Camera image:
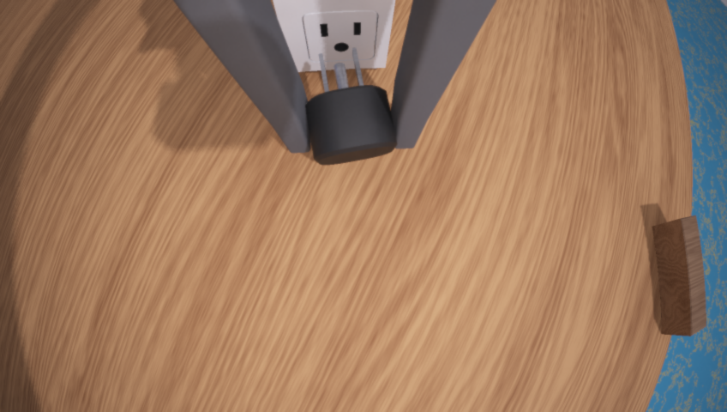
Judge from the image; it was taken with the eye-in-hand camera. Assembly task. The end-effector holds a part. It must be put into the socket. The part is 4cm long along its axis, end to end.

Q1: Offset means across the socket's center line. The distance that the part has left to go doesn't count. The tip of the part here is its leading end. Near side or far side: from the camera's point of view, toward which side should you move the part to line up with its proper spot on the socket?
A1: Near side
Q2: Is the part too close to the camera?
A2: No.
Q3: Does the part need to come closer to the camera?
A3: Yes.
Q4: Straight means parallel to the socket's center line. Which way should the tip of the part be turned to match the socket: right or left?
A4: Right
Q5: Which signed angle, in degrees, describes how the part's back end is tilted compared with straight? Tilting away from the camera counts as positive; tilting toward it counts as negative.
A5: +14°
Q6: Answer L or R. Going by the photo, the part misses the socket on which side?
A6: L
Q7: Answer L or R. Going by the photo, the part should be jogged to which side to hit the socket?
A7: R
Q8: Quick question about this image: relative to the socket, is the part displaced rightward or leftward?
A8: It's displaced leftward.
